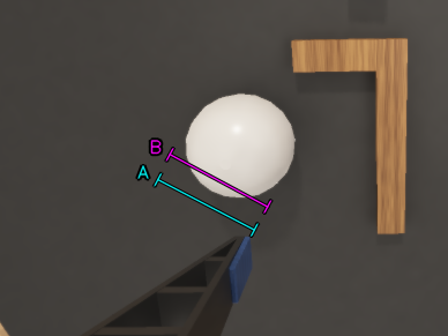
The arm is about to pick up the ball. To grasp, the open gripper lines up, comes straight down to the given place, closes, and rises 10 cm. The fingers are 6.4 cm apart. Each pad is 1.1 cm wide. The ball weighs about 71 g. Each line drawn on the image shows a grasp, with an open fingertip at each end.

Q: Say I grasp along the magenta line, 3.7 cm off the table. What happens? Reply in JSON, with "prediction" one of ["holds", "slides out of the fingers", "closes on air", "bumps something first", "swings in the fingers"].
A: {"prediction": "slides out of the fingers"}
